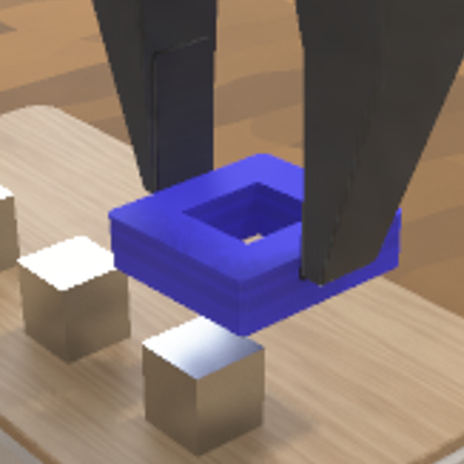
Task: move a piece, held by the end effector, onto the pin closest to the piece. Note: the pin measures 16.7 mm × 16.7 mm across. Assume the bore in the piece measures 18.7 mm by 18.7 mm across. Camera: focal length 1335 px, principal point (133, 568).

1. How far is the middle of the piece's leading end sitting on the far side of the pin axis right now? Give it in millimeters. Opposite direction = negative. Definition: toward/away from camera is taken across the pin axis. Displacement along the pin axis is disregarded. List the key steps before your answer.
Bottom at (253, 266), pin at (203, 345)
Gap along the axis ≈ 12.3 mm
Pushed straight on, it lands at (252, 323)
Its miss has a component of 21.8 px further from the camera
Scale that way ≈ 2.74 px/mm
Offset = 21.8 / 2.74 = 8.0 mm
So: 8.0
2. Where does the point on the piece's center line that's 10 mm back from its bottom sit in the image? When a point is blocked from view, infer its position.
(252, 216)
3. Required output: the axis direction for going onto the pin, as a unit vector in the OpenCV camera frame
[0.04, 0.75, 0.66]
